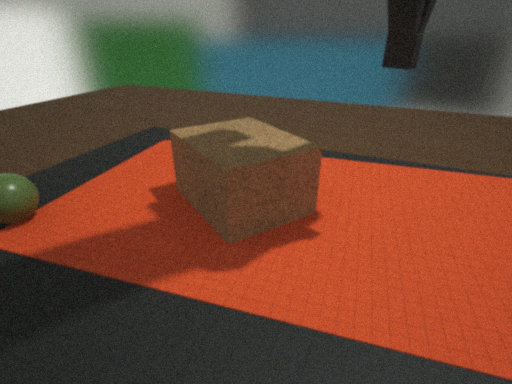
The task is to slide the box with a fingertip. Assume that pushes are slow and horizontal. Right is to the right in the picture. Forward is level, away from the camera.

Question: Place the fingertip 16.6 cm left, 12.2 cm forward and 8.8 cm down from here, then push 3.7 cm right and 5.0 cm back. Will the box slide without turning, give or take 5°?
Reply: Yes
